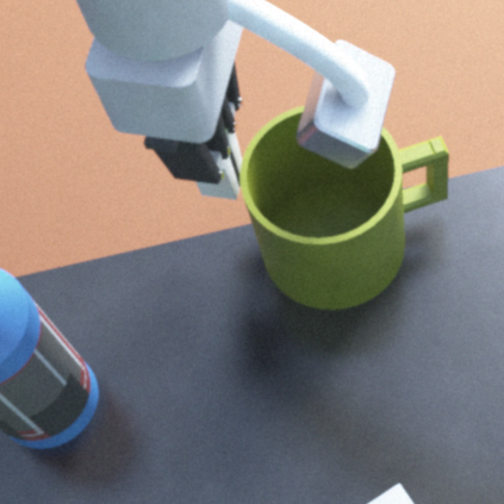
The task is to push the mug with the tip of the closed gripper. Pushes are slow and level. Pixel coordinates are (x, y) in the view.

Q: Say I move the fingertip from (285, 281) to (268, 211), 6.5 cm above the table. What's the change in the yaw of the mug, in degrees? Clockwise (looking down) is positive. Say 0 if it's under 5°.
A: 28
